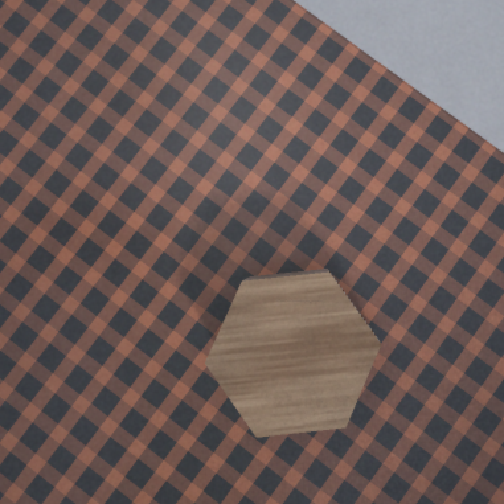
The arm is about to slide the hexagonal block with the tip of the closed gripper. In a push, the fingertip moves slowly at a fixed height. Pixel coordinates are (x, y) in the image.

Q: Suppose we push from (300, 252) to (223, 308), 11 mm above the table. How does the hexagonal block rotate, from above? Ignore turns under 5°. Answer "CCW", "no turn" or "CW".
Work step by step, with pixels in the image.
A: In the image, it goes mostly left.
The center of mass is at (294, 346).
The push's line passes above the center of mass.
Pushing left, above the center of mass, turns it counterclockwise.
Answer: CCW
